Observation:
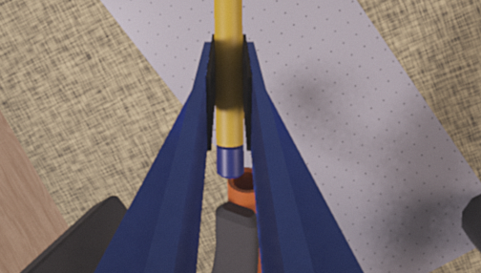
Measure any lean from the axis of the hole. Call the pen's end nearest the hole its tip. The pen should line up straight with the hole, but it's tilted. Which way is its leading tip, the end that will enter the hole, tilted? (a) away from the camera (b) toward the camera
b
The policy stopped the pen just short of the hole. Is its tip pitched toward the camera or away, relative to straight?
Its tip is pitched toward the camera.
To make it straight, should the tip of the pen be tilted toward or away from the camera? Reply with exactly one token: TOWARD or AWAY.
AWAY
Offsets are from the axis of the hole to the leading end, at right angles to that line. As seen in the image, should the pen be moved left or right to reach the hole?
Right
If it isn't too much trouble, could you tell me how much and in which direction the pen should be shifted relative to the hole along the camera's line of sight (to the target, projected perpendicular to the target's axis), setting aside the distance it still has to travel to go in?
4.5 mm away from the camera
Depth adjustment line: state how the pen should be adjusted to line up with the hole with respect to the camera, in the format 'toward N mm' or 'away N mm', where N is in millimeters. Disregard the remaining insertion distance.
away 4.5 mm
